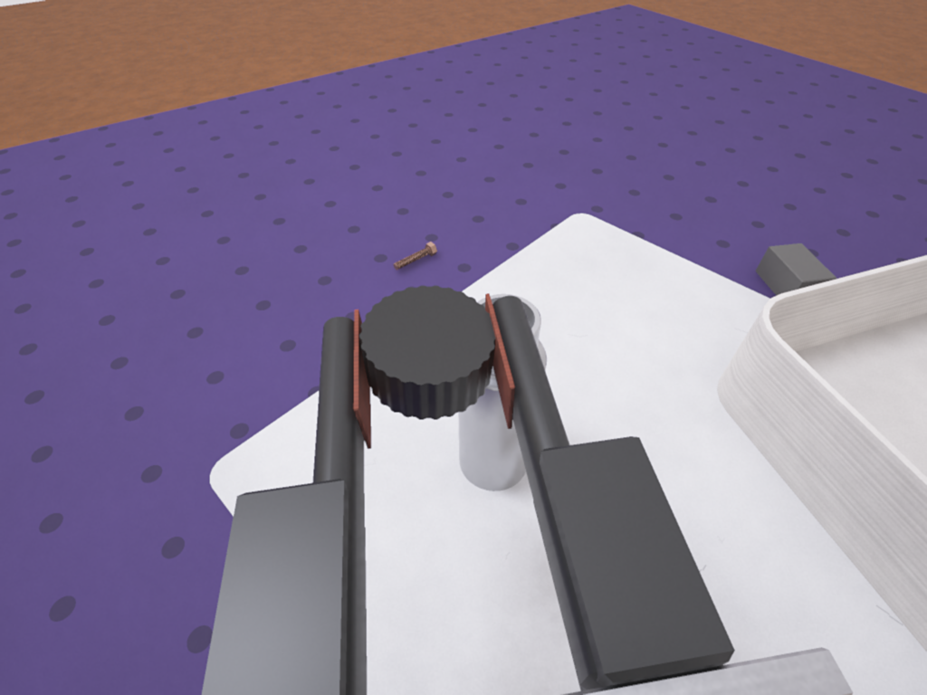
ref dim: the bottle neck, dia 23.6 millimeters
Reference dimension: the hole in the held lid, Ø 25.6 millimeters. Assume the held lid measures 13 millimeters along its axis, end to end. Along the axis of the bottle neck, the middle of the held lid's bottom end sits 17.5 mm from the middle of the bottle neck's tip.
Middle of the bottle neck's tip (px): [505, 317]
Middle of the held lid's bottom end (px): [429, 367]
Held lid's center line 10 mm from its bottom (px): [428, 340]
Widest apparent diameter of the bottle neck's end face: 70 px
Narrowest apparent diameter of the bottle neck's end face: 49 px
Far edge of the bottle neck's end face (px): [504, 293]
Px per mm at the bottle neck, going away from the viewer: 2.2
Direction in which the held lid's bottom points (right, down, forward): [-0.04, 0.66, 0.75]
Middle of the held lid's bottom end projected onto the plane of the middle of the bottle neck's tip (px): [432, 407]

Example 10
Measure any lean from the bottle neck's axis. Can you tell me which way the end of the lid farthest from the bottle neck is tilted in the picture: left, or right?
Right

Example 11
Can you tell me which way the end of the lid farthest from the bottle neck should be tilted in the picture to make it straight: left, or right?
Left

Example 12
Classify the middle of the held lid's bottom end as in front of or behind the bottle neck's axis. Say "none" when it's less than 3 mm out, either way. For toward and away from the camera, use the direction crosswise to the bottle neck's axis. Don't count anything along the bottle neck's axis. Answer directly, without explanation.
In front

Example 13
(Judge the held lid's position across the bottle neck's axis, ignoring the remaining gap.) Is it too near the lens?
Yes
